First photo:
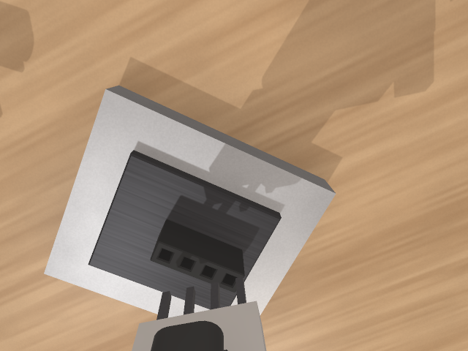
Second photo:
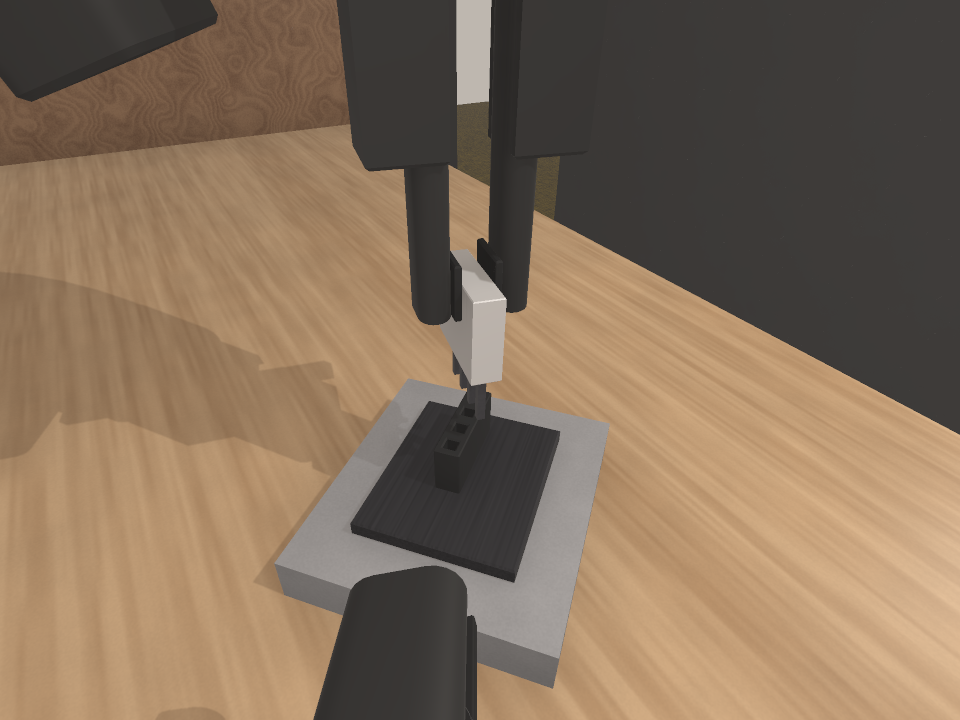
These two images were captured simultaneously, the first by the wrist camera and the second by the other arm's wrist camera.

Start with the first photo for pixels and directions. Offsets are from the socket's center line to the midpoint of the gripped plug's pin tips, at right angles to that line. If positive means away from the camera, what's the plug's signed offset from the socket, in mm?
+1.0 mm
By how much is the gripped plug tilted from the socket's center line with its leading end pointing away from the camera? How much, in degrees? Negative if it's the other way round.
-1
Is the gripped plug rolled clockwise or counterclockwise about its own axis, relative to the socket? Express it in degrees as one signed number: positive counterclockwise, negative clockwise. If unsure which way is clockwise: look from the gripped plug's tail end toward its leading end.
37
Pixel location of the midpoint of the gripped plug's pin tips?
[203, 287]
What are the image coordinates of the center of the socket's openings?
[197, 268]
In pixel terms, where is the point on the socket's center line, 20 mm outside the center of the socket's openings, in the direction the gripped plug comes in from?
[192, 309]
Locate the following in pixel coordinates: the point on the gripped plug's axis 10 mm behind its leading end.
[202, 309]
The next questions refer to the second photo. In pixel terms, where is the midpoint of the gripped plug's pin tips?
[467, 393]
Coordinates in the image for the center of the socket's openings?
[464, 419]
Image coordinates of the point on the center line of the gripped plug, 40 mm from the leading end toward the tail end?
[470, 278]
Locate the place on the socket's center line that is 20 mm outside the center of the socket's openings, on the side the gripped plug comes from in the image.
[464, 369]
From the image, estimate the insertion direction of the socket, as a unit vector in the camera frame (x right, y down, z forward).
[-0.02, 0.81, 0.58]
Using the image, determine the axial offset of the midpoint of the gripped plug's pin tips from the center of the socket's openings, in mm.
8.7 mm
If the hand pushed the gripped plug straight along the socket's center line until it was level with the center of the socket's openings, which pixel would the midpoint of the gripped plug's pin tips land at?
[467, 414]
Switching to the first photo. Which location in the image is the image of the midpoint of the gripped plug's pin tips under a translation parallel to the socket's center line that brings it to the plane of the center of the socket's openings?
[204, 271]
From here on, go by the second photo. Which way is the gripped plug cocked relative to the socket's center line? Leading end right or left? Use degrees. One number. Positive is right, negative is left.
-1
